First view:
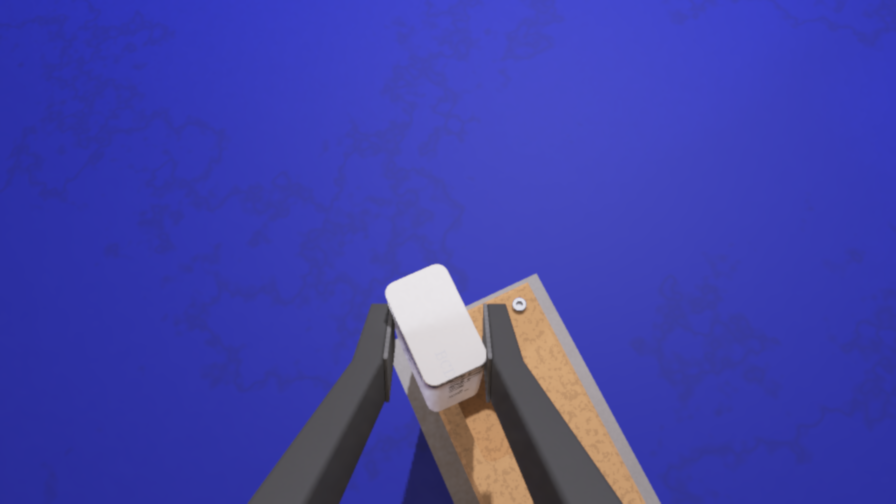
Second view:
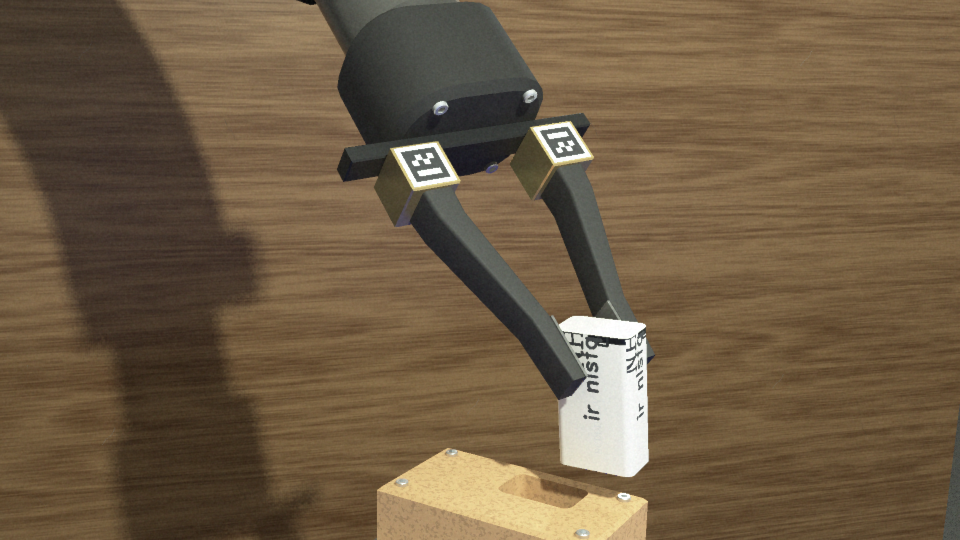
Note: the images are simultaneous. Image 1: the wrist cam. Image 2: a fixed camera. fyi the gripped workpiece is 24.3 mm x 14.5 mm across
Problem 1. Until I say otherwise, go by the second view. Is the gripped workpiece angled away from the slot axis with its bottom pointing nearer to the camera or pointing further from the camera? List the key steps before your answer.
If it were straight, the gripped workpiece would be seen about 67° from end-on
It's seen about 65° from end-on
Its top leans 67 - 65 = 2° nearer to the camera, so its bottom points further from the camera
=> further
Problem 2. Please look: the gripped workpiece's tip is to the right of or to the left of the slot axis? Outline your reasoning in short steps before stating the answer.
Bottom at (604, 461), slot at (543, 490)
Gap along the axis ≈ 10.6 mm
Pushed straight in, it lands at (602, 494)
Its miss has a component of 59.5 px to the right
Scale that way ≈ 3.3 px/mm
Offset = 59.5 / 3.3 = 18.0 mm
=> right
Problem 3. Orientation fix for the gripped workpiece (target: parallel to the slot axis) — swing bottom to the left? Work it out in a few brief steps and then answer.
Bottom at (604, 461)
30 mm back along its center line: (601, 367)
If it were straight, that would be at (608, 366)
The difference has a component of 7.6 px to the left
At about 3.42 px/mm, that's 7.6 / 3.42 = 2.2 mm
Its top leans asin(2.2 / 30) = 4° that way, so its bottom points to the right
=> yes
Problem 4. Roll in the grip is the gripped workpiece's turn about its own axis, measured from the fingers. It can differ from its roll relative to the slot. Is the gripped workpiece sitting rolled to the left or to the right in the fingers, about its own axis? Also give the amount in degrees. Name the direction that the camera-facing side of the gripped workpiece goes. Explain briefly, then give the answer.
Across its bottom, its midline runs from (568, 454) to (641, 468)
Square in the fingers, that would run from (578, 448) to (631, 475)
So it's rolled about 25° to the right
=> right, 25°
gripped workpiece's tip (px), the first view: (437, 361)
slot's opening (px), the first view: (491, 409)
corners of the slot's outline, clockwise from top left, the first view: (447, 380), (496, 356), (537, 440), (486, 465)
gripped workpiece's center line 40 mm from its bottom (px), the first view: (435, 326)
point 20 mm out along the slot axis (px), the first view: (489, 398)
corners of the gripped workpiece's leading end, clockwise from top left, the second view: (557, 463), (578, 445), (651, 459), (631, 478)
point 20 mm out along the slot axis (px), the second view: (545, 429)
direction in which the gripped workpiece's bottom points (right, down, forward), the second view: [0.06, 0.96, 0.26]
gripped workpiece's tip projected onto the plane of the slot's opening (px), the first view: (441, 369)
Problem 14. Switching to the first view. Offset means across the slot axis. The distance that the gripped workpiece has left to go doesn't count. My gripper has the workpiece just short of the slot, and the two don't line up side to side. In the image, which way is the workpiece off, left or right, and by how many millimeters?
Left, 13.9 mm
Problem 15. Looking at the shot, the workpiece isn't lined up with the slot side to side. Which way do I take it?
Right
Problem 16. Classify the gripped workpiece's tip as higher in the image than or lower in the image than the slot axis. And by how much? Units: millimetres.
higher, 11.4 mm
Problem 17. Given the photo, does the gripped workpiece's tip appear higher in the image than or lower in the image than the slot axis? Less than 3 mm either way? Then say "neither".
higher
